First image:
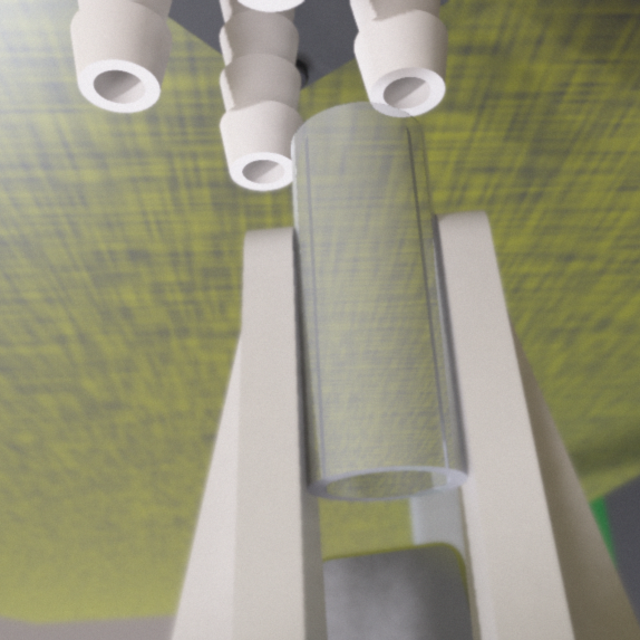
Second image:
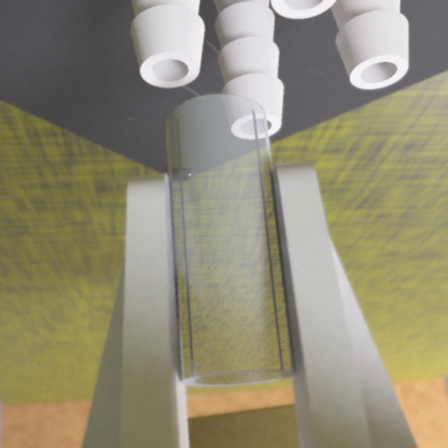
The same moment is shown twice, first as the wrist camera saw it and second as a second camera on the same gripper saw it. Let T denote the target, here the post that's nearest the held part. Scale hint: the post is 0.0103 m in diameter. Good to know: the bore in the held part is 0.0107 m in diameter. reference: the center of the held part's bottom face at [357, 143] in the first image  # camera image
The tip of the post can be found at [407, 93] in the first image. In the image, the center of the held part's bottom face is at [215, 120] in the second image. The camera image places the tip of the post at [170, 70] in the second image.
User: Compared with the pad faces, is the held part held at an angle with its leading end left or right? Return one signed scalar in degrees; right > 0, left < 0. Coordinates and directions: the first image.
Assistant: 0

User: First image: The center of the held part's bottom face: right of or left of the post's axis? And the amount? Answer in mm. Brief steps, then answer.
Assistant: Leading end at [357, 143], post at [407, 93]
Gap along the axis ≈ 7.3 mm
Pushed straight on, it lands at [353, 86]
Its miss has a component of 53.0 px left
Scale that way ≈ 9.49 px/mm
Offset = 53.0 / 9.49 = 5.6 mm
Answer: left, 5.6 mm

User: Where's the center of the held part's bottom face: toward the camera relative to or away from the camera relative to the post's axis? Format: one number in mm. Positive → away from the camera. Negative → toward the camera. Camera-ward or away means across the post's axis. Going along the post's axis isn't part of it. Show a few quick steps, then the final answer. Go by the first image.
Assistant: The first image: leading end at [357, 143], post at [407, 93]
The second image: leading end at [215, 120], post at [170, 70]
Let g be the gap along the axis, d the offset away from the first image's camera, and s the offset to the right in the first image
s ≈ -5.6 mm
In the first image it looks 4.2 mm out along the axis: 0.78 g + 0.62 d + 0.02 s = 4.2
In the second image it looks 6.8 mm out along the axis: 0.82 g - 0.57 d + 0.07 s = 6.8
Solving: g = 7.3 mm, d = -2.2 mm
Answer: -2.2
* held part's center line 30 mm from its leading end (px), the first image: [382, 431]
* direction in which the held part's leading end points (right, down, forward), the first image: [-0.06, -0.92, 0.39]
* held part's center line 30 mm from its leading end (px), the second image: [234, 339]
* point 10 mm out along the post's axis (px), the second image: [173, 135]
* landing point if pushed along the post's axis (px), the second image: [212, 75]
